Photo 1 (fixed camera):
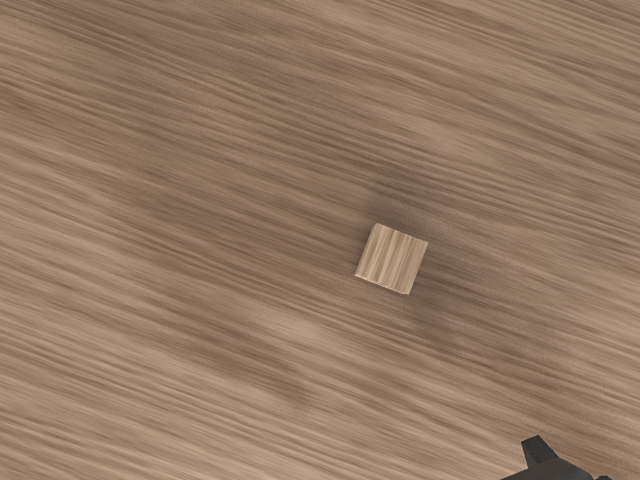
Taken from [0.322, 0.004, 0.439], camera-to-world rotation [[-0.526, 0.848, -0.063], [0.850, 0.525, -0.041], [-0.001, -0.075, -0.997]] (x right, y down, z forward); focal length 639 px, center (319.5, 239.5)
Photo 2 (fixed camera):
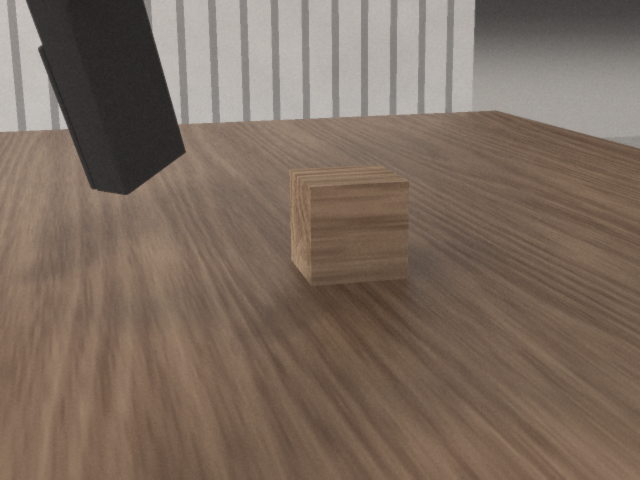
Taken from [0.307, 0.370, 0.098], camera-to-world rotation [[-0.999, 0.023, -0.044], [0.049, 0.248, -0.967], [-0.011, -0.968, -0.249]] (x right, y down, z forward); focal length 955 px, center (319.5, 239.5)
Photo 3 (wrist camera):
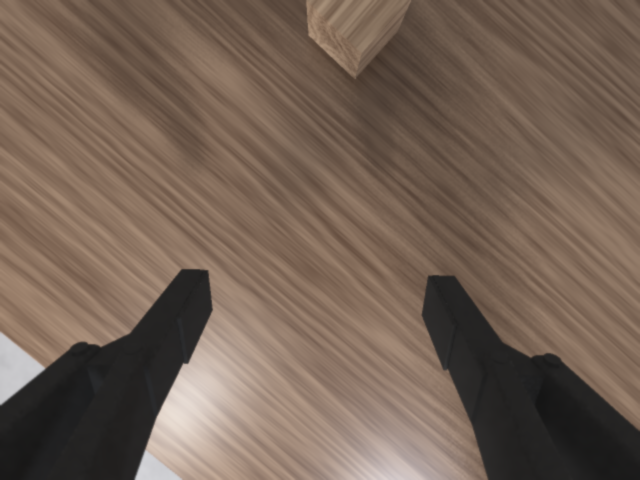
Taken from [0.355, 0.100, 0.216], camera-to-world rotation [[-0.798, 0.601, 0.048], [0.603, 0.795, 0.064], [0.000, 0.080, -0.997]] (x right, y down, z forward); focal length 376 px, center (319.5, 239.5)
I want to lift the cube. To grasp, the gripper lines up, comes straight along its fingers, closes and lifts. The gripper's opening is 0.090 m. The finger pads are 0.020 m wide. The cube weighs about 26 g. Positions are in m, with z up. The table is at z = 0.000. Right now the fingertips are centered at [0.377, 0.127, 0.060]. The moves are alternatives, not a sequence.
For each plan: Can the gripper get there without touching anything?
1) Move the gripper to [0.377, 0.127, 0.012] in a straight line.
Yes
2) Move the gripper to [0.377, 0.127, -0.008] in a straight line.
No
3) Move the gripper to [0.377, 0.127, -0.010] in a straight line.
No
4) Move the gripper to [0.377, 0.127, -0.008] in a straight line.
No
